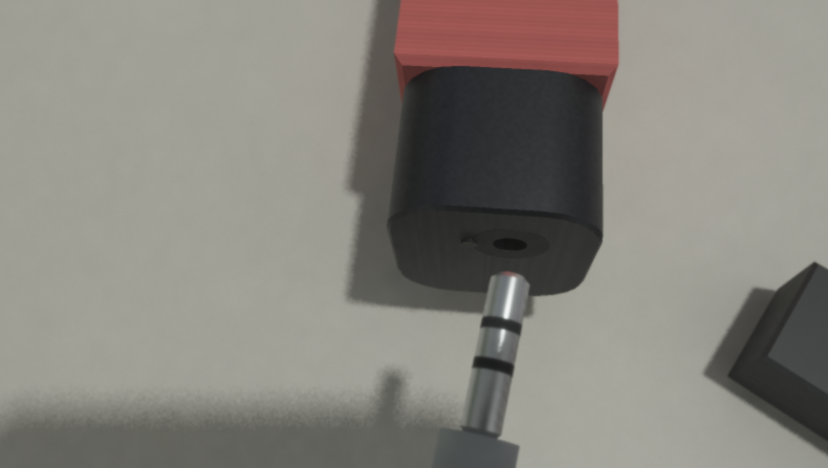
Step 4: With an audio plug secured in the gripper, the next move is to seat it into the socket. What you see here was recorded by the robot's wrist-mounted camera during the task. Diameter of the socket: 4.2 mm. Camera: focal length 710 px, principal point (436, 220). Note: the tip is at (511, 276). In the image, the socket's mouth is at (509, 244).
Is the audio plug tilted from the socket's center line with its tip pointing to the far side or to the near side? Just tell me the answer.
Near side
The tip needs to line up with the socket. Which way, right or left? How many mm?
0.3 mm left
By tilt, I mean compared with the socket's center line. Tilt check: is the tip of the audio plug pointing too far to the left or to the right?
right
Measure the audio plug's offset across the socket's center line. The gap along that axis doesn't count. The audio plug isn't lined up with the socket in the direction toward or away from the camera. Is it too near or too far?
Too near
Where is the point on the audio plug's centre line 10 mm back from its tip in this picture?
(488, 388)
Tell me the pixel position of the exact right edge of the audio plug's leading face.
(524, 278)
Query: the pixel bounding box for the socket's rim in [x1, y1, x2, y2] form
[492, 237, 527, 250]
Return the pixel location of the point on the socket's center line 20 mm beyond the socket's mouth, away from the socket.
(501, 415)
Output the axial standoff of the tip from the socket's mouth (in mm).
10.7
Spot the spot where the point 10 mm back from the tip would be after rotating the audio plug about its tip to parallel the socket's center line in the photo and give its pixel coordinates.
(505, 390)
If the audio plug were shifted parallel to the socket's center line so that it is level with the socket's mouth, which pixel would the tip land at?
(516, 168)
